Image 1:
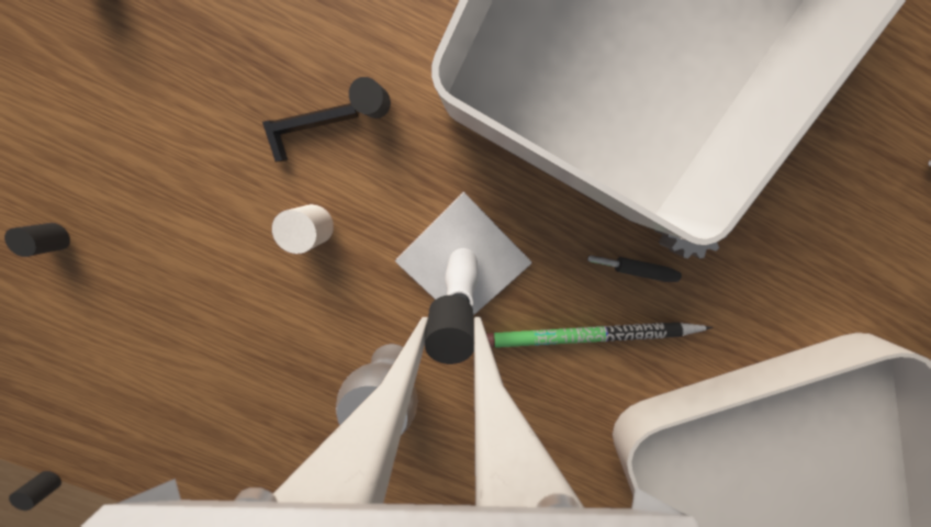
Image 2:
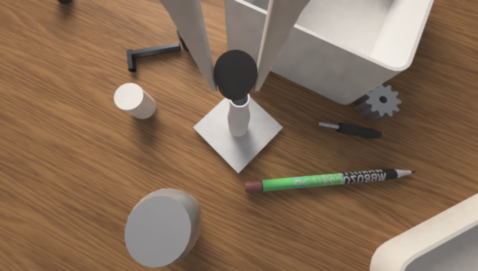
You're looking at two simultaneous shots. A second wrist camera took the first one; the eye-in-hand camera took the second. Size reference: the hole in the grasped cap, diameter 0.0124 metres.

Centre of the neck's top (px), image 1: (459, 303)
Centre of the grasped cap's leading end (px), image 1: (451, 312)
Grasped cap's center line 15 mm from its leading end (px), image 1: (449, 341)
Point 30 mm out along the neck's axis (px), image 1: (455, 338)
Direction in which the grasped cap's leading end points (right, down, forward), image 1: [-0.01, -0.52, 0.85]
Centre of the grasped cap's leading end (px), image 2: (234, 82)
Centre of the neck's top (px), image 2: (239, 97)
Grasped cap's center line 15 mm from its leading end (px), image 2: (235, 74)
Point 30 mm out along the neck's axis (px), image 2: (241, 64)
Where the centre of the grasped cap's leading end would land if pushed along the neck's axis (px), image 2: (234, 94)
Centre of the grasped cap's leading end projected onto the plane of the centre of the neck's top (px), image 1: (453, 299)
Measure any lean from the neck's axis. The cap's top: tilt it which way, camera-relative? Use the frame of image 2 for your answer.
Away from the camera.
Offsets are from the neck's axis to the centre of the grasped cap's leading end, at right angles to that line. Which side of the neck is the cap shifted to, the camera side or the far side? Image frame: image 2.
The far side, 1.6 mm.
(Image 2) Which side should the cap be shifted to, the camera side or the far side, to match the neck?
The camera side, 1.6 mm.
